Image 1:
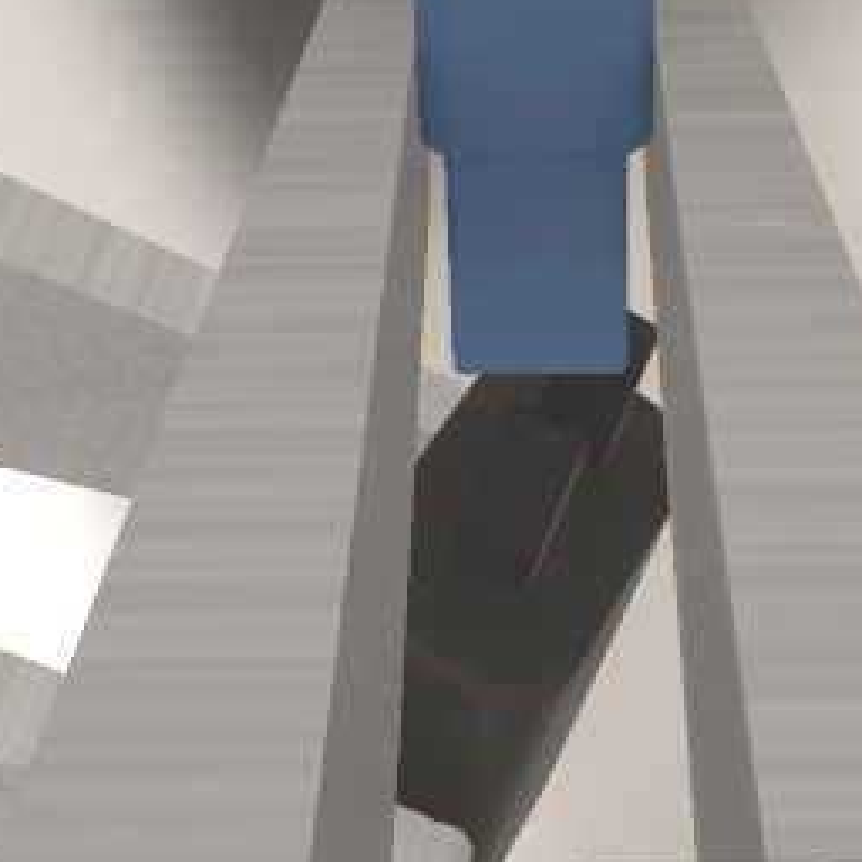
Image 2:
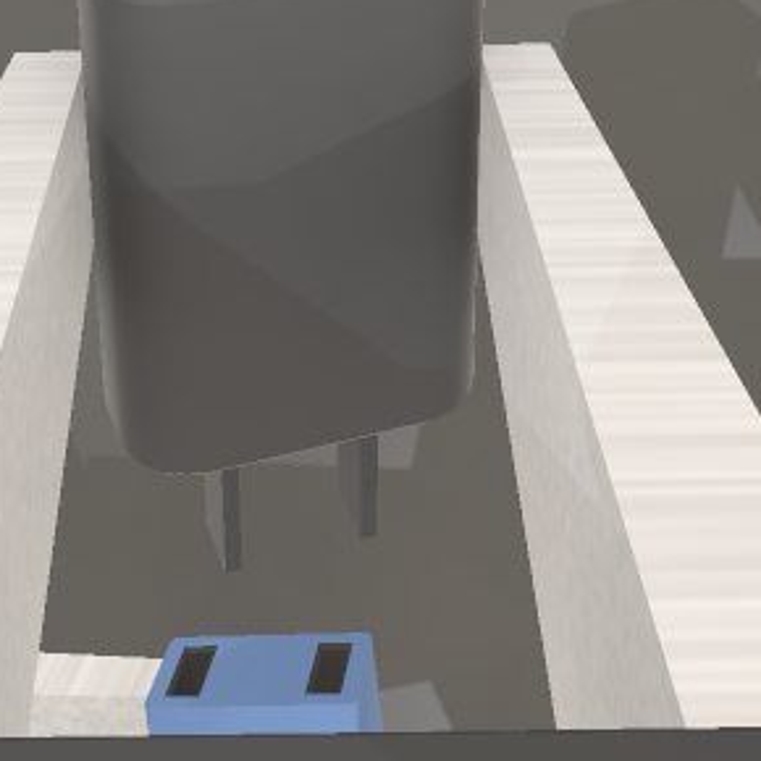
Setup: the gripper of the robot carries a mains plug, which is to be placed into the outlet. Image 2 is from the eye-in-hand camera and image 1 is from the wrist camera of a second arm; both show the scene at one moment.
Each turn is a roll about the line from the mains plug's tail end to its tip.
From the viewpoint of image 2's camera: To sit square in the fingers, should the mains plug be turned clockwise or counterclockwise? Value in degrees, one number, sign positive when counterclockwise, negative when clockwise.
-18
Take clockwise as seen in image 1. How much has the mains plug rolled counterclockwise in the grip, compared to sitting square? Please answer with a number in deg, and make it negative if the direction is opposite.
-18
